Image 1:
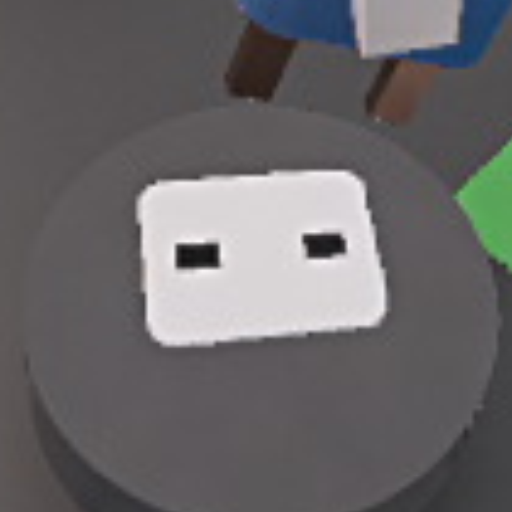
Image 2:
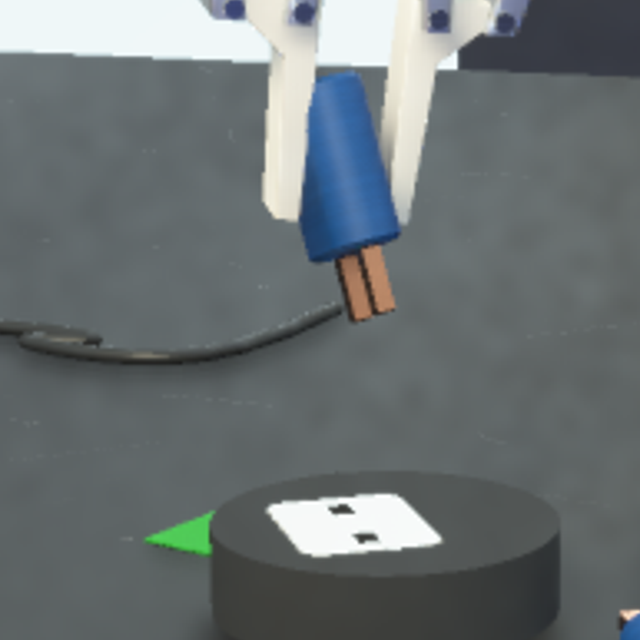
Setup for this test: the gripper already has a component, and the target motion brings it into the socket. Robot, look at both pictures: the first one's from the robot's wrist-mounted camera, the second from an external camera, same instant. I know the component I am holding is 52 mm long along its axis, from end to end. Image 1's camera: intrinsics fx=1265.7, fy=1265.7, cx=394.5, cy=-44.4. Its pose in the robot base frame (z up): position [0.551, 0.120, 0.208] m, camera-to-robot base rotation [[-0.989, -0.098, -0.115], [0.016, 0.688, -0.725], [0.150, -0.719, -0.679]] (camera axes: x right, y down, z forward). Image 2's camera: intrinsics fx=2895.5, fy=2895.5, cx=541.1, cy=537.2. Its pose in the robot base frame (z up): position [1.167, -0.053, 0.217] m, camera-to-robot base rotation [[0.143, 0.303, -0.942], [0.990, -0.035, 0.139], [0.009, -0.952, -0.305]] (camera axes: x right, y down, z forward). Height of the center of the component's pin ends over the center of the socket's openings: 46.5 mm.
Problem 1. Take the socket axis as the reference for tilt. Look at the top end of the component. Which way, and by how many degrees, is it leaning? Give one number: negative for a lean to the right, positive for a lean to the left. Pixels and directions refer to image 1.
-14.2°
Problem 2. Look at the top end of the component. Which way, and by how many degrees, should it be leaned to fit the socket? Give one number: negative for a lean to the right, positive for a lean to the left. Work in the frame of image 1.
+14.2°
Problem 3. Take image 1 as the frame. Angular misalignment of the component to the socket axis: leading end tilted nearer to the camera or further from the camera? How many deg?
14.4° nearer
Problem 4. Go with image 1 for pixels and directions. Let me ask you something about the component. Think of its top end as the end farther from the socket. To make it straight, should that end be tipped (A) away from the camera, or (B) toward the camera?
B
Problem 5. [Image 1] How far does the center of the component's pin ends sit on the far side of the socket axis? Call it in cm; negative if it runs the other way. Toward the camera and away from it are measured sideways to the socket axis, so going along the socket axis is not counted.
-0.49
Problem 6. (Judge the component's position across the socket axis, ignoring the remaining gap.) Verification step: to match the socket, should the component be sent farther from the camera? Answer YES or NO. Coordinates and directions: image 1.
YES
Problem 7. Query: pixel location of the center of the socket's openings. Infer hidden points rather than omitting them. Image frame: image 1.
(262, 250)
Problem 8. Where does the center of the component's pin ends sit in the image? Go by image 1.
(316, 103)
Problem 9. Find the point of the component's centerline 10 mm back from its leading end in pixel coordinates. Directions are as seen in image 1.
(342, 50)
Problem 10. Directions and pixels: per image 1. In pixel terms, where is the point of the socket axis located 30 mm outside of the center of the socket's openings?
(277, 142)
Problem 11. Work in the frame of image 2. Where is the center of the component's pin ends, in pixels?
(372, 317)
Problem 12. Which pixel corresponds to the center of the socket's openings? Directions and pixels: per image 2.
(353, 523)
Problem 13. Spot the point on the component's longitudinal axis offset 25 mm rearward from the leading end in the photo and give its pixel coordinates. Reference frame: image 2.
(344, 208)
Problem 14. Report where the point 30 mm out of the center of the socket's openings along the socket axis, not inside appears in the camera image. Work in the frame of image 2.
(351, 394)
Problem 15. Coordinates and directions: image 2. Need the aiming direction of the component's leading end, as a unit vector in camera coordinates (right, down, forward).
[0.25, 0.97, 0.07]
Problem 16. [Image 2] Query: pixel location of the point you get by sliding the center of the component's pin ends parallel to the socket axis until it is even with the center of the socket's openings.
(374, 516)
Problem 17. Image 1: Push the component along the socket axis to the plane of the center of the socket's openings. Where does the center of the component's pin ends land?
(286, 279)
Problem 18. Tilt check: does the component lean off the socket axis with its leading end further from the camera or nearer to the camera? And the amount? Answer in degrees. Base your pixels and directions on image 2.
14.6° nearer
